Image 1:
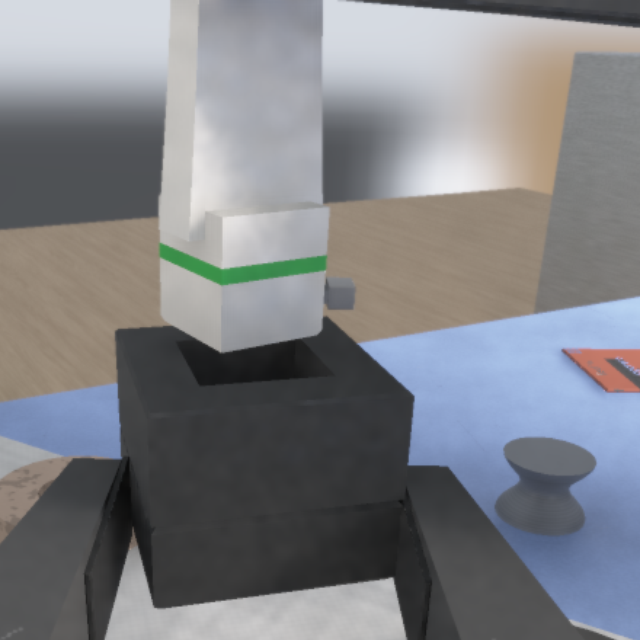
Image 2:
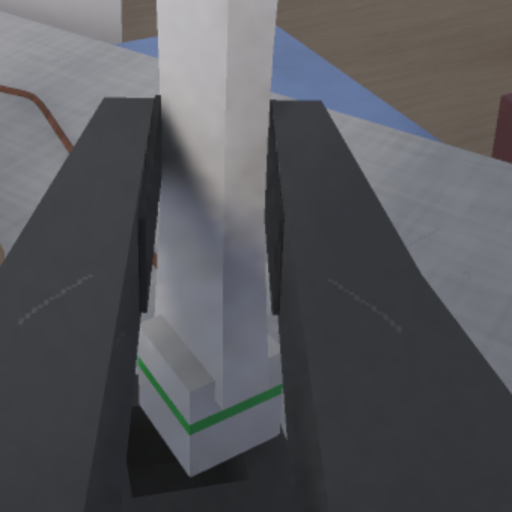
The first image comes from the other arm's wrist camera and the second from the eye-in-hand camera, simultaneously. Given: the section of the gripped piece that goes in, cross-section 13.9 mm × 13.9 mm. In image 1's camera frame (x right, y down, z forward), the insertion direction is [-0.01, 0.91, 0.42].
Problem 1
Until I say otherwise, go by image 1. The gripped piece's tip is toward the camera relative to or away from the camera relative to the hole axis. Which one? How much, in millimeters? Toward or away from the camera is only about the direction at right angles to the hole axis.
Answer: 4 mm away
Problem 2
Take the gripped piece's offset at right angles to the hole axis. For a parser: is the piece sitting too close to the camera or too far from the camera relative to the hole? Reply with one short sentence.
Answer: It is too far from the camera.
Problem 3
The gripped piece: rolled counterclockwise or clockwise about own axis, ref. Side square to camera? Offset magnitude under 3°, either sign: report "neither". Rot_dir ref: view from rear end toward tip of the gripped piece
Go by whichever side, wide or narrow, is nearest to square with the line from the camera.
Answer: counterclockwise
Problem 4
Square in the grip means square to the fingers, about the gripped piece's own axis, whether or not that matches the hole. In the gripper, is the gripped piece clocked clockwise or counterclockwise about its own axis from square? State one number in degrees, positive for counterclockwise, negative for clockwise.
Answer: 31
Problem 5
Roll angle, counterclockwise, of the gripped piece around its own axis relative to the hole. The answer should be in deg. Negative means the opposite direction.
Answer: 19
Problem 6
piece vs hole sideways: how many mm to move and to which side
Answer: 1 mm, right
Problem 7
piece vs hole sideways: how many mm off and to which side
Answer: 1 mm, left
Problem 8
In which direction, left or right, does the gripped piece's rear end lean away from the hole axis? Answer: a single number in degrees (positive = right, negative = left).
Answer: 1
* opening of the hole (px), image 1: [251, 357]
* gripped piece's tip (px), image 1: [239, 327]
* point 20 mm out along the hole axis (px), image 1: [254, 182]
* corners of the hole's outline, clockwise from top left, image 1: [175, 341], [295, 333], [335, 375], [199, 386]
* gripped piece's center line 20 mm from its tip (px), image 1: [244, 154]
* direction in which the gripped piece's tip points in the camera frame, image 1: [-0.03, 0.91, 0.42]
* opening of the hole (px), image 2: [180, 442]
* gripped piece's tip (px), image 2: [208, 422]
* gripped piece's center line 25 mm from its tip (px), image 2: [209, 274]
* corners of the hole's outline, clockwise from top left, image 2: [117, 408], [223, 393], [249, 479], [132, 498]
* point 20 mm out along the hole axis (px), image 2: [180, 325]
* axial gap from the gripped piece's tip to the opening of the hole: 2 mm
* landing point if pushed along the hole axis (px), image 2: [208, 435]
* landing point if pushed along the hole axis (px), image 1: [239, 347]
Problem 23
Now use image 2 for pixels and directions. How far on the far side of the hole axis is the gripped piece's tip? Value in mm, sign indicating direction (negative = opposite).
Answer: 1
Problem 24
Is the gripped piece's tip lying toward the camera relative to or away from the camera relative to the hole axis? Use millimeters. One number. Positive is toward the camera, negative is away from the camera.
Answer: -1
